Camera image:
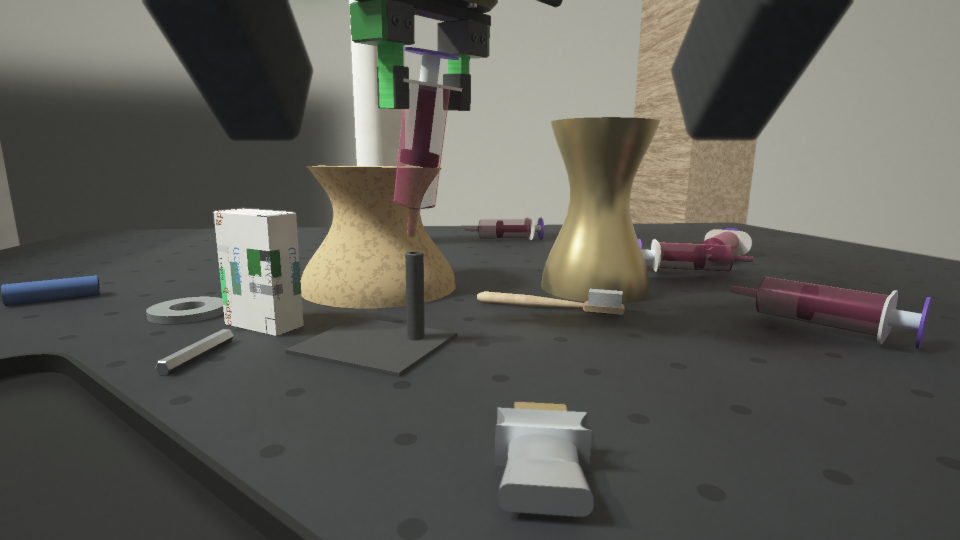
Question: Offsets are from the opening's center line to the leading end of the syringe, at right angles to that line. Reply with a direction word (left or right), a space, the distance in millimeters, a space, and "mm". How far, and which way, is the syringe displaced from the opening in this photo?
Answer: left 1.7 mm

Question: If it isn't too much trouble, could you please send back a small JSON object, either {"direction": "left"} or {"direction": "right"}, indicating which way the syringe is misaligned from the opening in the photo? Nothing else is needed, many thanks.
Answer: {"direction": "left"}

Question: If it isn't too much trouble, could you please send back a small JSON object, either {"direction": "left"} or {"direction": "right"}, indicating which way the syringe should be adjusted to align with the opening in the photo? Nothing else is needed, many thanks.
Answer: {"direction": "right"}

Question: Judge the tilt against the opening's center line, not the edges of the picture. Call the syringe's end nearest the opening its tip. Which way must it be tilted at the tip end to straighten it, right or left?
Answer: right

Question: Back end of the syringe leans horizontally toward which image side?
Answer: Right

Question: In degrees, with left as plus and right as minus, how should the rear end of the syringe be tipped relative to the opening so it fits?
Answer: +7°

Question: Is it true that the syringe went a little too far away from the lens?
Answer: Yes

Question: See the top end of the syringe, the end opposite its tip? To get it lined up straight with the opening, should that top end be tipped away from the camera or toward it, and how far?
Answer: Away from the camera, 8 degrees.

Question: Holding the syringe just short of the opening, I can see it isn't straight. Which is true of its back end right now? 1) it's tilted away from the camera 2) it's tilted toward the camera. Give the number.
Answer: 2

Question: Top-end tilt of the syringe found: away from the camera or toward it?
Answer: The top end is tilted 8° toward the camera.
